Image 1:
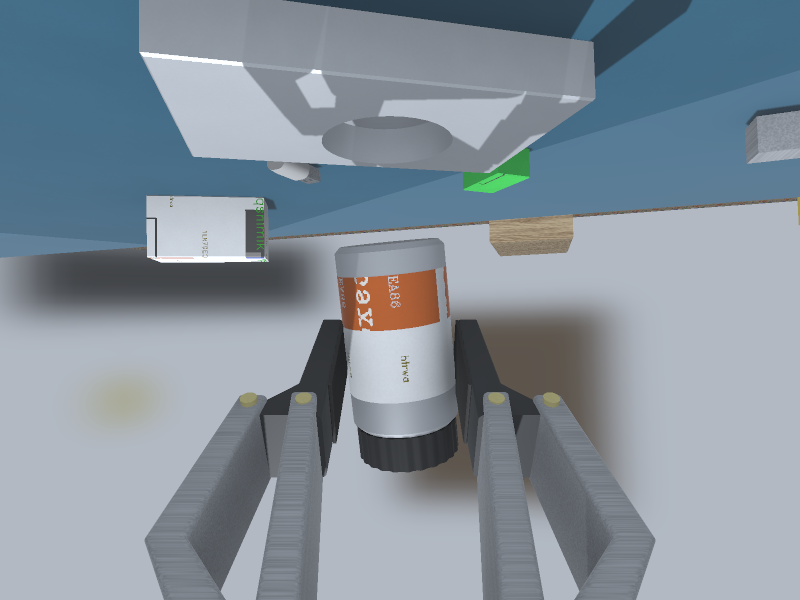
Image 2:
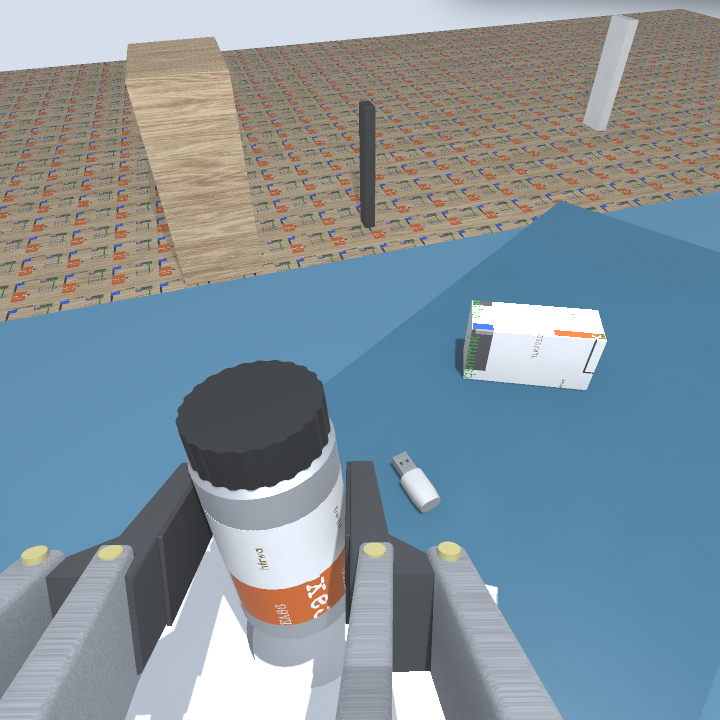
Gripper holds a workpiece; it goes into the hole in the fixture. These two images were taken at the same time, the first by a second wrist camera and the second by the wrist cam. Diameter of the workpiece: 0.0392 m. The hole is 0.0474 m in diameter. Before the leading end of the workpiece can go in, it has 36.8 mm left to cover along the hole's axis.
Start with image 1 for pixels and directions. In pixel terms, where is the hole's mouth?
[387, 143]

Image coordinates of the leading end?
[388, 242]

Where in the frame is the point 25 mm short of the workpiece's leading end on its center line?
[395, 311]

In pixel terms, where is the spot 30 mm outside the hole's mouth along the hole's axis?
[389, 224]

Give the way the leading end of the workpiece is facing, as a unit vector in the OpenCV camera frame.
[-0.10, -0.99, -0.14]

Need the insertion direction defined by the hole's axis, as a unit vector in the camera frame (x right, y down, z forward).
[-0.02, -1.00, 0.04]

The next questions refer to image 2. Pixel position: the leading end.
[299, 583]

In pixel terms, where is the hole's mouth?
[308, 618]

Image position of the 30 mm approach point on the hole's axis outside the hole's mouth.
[301, 585]

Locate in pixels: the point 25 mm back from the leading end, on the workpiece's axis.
[286, 535]

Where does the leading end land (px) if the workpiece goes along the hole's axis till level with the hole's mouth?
[308, 624]

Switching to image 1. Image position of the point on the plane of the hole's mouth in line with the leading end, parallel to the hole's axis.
[386, 140]

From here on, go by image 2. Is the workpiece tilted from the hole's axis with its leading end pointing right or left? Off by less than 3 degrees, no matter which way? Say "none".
none

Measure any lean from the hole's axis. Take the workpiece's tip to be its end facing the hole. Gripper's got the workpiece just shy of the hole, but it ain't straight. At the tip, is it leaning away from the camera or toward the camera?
Toward

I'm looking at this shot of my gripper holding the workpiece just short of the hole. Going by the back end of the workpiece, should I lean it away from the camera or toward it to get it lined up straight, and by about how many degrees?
Toward the camera, 11°

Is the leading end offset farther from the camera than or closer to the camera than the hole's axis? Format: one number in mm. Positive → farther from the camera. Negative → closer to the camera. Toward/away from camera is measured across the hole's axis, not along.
-2.1

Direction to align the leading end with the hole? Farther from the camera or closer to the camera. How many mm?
2.1 mm farther
